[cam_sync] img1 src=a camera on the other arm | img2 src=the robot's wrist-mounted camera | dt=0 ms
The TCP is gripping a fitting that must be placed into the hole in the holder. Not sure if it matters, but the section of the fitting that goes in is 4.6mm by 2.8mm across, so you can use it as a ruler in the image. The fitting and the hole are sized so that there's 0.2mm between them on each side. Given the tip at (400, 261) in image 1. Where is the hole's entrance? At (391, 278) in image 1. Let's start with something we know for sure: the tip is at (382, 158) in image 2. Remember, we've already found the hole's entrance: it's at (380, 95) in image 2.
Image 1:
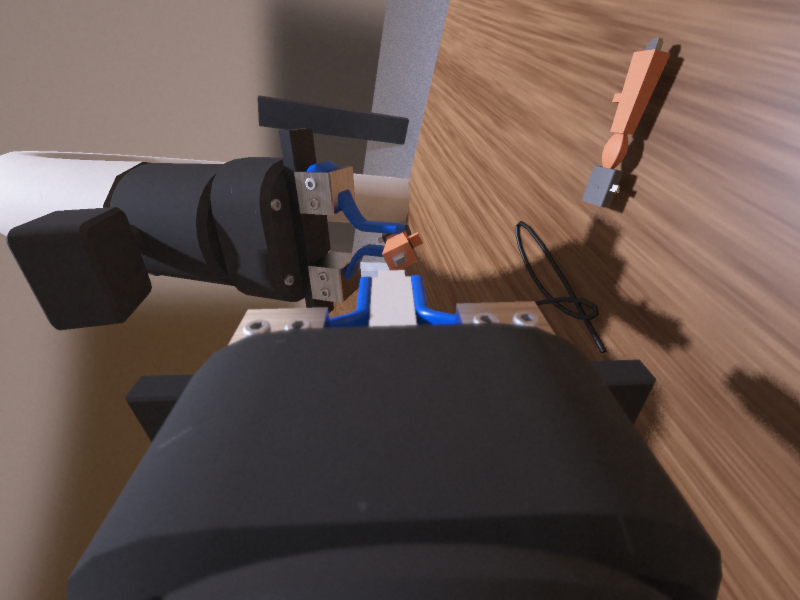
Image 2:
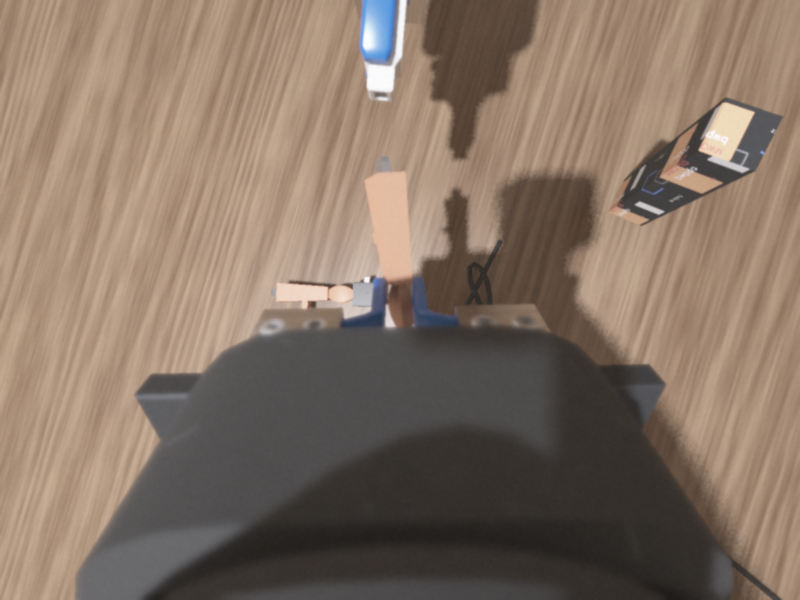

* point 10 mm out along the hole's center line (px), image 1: (391, 263)
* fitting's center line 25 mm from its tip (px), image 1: (398, 246)
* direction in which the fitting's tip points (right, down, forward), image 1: [0.04, 0.35, -0.94]
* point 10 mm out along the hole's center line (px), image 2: (377, 137)
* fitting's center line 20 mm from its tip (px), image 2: (391, 232)
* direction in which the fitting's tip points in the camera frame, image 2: [-0.13, -0.98, -0.18]
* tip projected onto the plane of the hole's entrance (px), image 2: (386, 100)
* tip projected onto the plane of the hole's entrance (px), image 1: (402, 282)
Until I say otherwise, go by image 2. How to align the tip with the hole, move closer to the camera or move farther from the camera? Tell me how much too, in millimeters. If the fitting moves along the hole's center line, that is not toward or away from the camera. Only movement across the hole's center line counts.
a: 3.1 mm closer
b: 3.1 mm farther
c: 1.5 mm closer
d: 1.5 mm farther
a
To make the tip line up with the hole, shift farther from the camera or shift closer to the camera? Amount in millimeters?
3.1 mm closer
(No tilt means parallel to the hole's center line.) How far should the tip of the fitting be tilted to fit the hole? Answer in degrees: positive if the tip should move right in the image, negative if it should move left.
+12°
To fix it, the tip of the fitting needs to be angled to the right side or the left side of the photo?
It needs to be angled to the right side.
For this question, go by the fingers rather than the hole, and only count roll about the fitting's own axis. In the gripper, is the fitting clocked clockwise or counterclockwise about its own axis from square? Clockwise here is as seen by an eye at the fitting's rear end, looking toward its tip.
clockwise
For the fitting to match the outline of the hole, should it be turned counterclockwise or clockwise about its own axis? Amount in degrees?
24 degrees counterclockwise
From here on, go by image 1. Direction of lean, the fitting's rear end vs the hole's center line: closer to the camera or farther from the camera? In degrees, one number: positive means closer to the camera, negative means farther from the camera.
-12
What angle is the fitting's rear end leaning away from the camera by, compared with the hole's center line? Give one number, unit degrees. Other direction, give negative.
12
